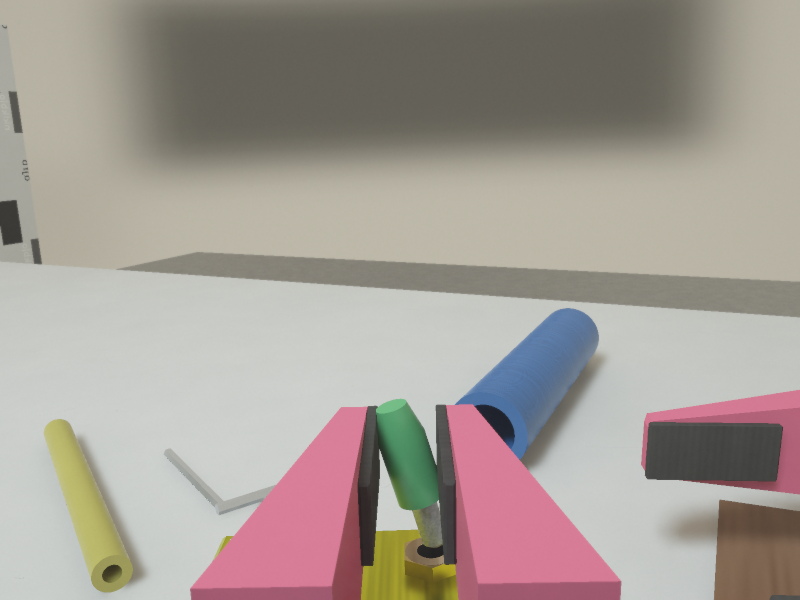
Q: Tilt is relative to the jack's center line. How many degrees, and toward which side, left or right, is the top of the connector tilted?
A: 15 degrees, left

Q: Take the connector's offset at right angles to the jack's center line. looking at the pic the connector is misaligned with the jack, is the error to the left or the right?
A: to the right

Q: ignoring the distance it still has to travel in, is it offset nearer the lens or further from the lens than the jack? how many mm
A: nearer the lens, 2.2 mm

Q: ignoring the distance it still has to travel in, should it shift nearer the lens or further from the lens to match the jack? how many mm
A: further from the lens, 2.2 mm

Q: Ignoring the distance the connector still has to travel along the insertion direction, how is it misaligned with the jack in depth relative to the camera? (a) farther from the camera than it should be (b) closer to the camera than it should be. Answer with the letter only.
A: b
